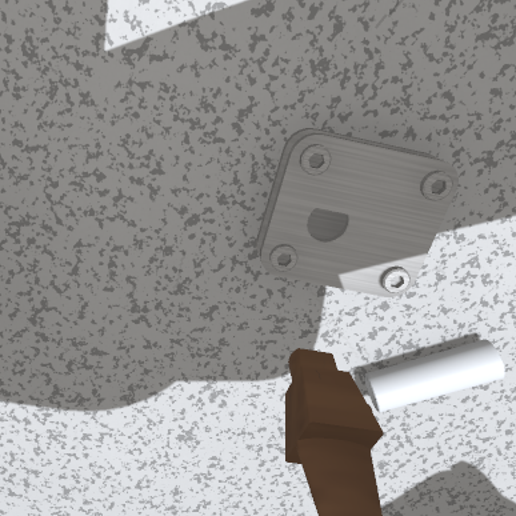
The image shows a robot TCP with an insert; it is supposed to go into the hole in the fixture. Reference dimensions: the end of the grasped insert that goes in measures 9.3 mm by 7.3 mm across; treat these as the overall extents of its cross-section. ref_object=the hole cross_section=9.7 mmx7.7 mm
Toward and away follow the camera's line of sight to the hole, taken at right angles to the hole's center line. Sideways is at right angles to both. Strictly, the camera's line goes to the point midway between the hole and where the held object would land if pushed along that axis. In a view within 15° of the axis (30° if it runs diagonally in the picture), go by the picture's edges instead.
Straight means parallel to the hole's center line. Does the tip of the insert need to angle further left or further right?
Further left

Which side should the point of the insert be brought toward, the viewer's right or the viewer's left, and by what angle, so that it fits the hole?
The viewer's left, 8°

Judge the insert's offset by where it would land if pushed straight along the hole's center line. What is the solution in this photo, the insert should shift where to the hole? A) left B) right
B

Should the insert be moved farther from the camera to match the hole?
No

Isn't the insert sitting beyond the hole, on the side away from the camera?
Yes

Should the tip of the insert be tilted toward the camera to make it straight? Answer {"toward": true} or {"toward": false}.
{"toward": false}

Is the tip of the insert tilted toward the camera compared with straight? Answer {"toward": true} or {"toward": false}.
{"toward": true}

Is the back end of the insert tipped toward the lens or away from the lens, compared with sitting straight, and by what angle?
Away from the lens, 12°
